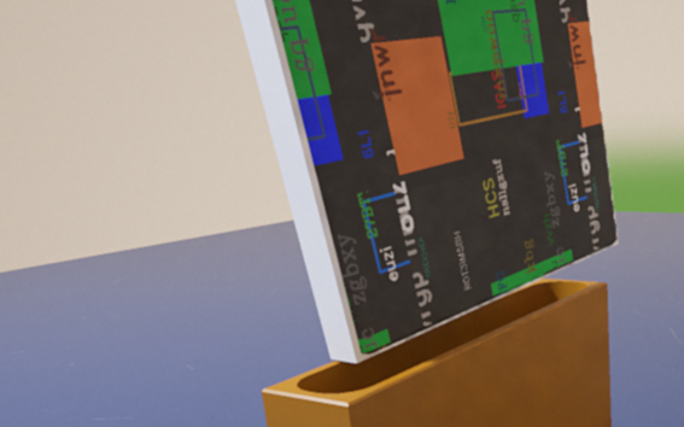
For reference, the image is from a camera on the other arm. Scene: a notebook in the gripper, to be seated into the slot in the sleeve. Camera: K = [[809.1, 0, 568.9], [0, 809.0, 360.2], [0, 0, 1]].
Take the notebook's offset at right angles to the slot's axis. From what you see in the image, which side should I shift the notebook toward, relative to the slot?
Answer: The left

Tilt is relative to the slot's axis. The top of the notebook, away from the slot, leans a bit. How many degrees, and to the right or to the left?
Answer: 6° to the left

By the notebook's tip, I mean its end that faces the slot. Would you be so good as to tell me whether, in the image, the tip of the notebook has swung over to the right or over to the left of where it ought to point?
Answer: It has swung 6° over to the right.

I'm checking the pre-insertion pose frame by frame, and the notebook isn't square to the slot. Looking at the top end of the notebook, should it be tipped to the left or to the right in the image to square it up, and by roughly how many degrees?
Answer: To the right, about 6°

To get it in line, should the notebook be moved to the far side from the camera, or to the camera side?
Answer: To the camera side, 8.5 mm.

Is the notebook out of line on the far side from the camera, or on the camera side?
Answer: On the far side from the camera, 8.5 mm.

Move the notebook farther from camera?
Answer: No

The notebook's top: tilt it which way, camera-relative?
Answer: Away from the camera.
